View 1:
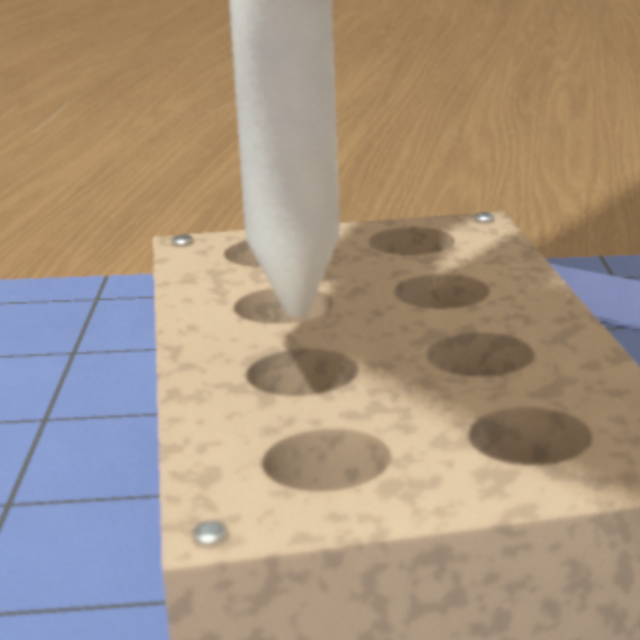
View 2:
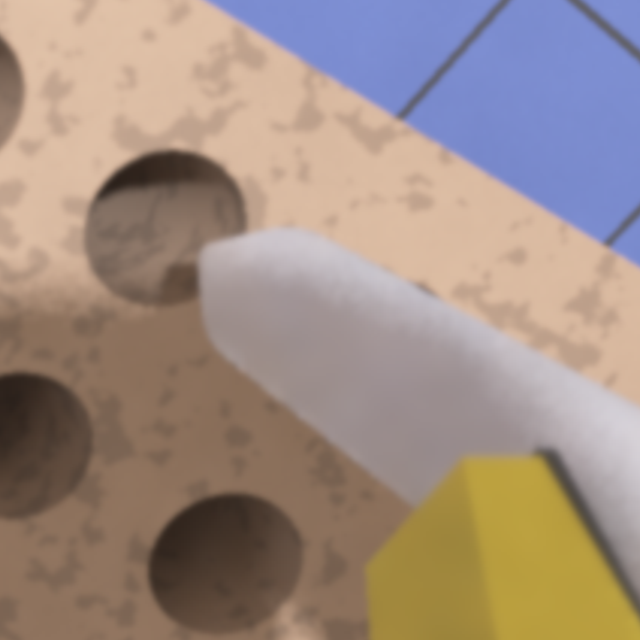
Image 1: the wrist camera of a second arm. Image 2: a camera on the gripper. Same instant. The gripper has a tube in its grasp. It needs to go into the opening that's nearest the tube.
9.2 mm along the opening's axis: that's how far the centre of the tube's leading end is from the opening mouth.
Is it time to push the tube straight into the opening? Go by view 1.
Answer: Yes. It's lined up and straight, so guide it straight in.
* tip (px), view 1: x=297, y=312
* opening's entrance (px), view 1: x=302, y=371
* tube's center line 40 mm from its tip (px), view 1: x=283, y=41
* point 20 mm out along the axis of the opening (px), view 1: x=295, y=245
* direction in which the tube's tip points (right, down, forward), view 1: [-0.01, 0.93, 0.37]
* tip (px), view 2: x=215, y=258
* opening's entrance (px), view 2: x=165, y=229
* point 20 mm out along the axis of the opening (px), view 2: x=262, y=293
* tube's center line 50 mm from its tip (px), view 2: x=583, y=501
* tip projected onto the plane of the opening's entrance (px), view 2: x=173, y=231
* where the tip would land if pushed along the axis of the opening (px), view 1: x=300, y=369
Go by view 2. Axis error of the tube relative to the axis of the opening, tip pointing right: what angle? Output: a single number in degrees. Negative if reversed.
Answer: 0
